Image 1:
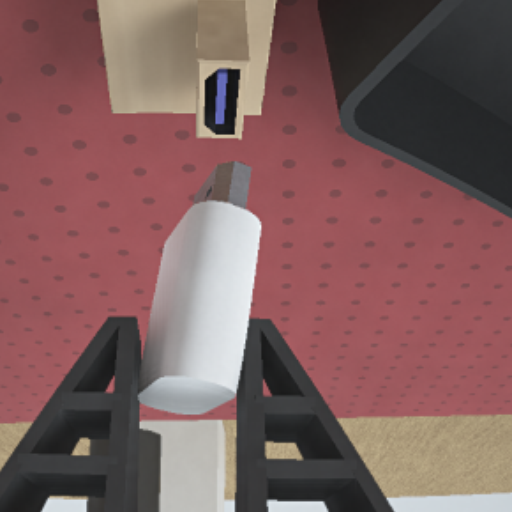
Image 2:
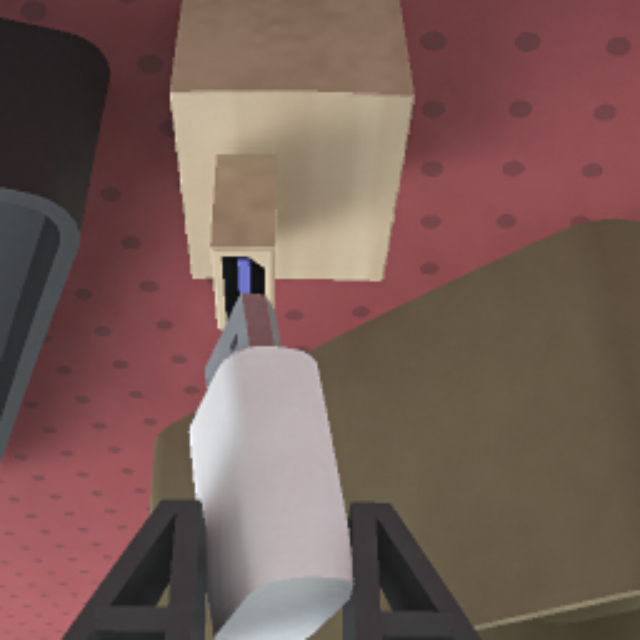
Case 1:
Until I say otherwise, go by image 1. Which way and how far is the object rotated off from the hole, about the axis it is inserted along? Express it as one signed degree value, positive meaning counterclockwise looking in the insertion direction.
-20°

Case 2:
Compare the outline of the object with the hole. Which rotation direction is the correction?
Counterclockwise

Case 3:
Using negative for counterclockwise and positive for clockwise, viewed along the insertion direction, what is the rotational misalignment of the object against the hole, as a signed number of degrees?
+20°

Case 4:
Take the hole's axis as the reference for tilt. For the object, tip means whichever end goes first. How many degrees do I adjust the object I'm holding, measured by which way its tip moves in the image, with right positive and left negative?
-8°

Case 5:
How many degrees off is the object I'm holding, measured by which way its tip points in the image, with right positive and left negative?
8°

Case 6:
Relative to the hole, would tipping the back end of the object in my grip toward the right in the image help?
Yes

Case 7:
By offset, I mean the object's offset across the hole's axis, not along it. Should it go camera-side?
Yes.

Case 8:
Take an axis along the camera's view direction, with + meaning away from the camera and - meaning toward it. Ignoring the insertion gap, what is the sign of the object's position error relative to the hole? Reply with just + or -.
+

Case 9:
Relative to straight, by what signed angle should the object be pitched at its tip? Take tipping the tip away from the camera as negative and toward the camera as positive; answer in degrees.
-3°

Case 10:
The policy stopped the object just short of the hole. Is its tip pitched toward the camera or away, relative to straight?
Its tip is pitched toward the camera.
